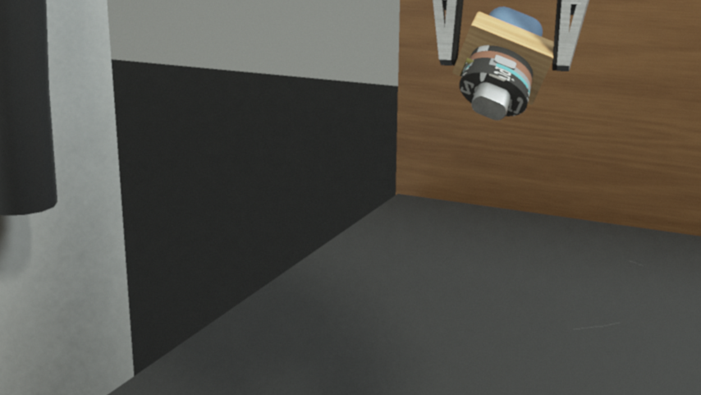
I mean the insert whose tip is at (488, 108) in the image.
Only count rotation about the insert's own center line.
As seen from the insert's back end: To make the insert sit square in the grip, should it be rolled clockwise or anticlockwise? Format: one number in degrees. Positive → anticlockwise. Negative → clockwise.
-19.9
